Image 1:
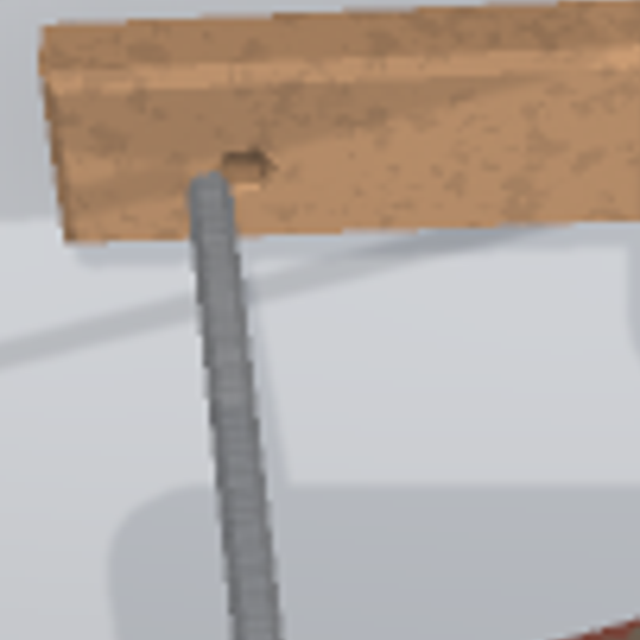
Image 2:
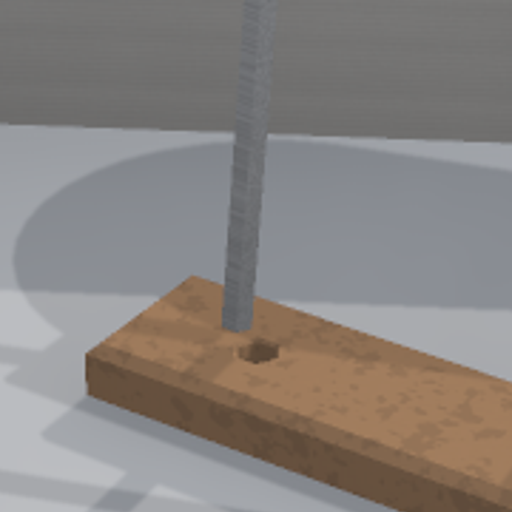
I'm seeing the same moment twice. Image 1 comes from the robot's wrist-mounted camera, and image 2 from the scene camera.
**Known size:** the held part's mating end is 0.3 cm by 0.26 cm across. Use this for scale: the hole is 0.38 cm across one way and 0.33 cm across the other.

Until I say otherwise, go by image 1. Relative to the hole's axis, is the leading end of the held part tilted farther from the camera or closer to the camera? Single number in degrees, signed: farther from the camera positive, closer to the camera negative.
0
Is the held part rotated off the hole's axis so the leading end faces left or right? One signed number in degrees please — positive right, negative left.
-4
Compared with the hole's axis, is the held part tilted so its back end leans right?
yes
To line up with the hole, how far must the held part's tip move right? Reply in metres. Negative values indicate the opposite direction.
0.0024
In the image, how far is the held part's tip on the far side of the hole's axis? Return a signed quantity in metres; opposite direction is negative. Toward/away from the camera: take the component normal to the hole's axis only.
-0.0005
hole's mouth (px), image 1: (244, 171)
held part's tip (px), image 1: (208, 184)
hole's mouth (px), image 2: (256, 350)
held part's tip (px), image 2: (236, 324)
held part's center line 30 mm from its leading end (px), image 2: (260, 8)
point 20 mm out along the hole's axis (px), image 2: (258, 141)
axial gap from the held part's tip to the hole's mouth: 0.0015 m
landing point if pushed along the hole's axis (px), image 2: (236, 339)
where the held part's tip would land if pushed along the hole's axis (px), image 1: (208, 167)
